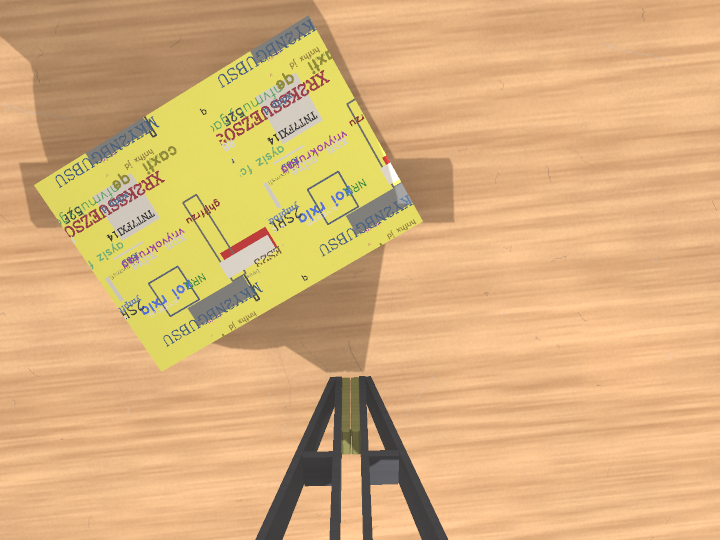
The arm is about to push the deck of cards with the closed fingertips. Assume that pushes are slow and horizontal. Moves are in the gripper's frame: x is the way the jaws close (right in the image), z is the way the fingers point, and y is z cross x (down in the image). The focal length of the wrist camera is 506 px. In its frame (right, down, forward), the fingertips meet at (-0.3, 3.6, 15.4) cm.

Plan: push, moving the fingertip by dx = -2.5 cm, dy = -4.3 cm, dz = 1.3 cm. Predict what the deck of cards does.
It slides along with almost no turn.
